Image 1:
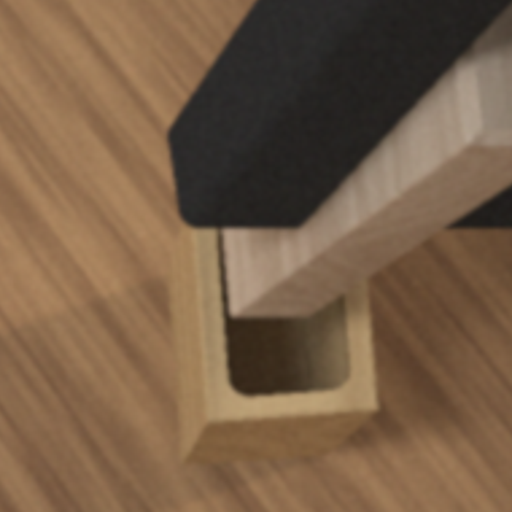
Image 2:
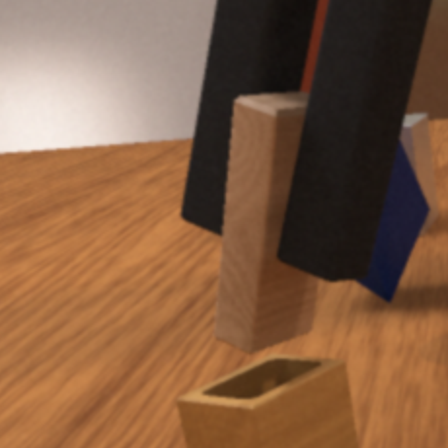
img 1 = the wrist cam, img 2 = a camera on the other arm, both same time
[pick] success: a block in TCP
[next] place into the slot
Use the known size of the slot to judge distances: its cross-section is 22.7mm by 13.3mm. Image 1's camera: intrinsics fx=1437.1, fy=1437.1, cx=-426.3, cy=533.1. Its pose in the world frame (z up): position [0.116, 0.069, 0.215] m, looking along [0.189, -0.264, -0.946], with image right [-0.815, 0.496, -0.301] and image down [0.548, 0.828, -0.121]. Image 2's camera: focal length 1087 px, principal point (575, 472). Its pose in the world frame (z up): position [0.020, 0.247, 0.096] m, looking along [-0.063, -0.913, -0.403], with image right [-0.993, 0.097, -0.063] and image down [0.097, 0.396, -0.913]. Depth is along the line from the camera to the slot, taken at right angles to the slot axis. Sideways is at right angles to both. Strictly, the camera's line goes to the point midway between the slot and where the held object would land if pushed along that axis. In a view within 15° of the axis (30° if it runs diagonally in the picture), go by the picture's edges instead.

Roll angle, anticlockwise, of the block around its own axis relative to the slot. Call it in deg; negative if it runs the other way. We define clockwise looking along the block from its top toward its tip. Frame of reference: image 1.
-1
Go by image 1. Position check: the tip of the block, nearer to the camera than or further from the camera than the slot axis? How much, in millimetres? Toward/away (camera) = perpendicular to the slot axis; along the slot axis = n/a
Further, 3 mm
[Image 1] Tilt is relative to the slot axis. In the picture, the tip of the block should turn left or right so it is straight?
right
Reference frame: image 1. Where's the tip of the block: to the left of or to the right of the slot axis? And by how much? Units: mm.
Left, 5 mm
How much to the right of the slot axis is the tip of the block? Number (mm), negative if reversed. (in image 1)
-5
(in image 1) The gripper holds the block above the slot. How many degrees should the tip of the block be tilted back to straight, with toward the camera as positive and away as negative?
-12°
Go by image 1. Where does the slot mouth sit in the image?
(282, 301)
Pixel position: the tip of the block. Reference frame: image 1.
(259, 242)
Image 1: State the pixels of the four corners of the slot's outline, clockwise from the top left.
(214, 216), (335, 202), (352, 389), (229, 398)
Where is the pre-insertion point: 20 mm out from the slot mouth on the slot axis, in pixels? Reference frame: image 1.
(313, 249)
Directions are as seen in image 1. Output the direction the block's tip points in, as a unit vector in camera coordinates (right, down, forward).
[0.00, 0.18, 0.98]
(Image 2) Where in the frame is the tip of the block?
(263, 336)
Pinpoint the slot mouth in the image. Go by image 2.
(263, 377)
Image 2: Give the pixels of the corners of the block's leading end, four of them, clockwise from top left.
(217, 340), (276, 319), (308, 333), (250, 355)
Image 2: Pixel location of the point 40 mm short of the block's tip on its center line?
(287, 133)
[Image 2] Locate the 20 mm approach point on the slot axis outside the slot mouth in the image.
(244, 275)
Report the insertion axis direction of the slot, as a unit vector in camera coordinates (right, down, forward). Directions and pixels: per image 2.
[0.06, 0.91, 0.40]
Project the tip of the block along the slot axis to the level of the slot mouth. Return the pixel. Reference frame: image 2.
(269, 367)
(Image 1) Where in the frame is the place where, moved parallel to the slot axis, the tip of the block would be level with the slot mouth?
(251, 259)
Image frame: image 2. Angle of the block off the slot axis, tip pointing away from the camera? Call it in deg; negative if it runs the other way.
10
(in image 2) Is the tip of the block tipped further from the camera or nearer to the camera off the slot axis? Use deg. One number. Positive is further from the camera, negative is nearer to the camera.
10
